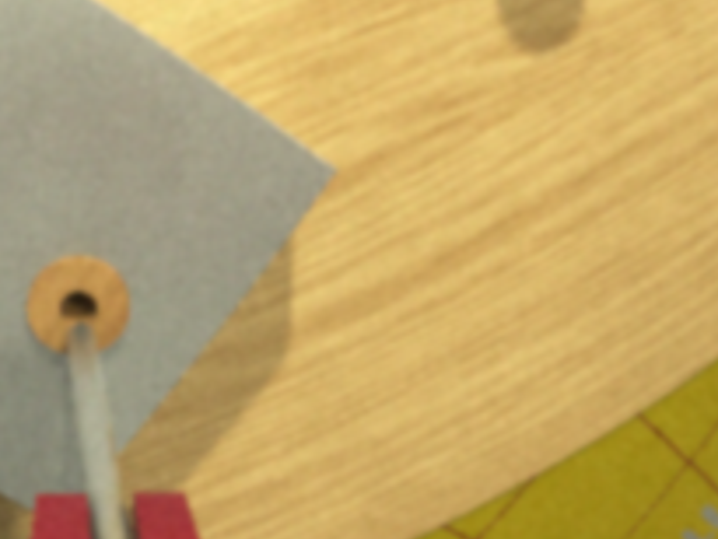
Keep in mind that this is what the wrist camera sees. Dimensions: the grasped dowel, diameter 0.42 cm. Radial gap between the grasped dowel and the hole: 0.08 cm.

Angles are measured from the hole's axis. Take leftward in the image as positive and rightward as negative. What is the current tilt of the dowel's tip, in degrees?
2°

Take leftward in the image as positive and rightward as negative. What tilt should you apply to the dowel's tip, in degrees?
-2°

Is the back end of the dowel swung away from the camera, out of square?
Yes

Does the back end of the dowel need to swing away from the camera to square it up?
No

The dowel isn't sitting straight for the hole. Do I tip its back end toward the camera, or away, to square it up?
Toward

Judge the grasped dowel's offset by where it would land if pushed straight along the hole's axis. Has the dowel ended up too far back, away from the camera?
Yes

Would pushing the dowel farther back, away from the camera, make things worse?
Yes
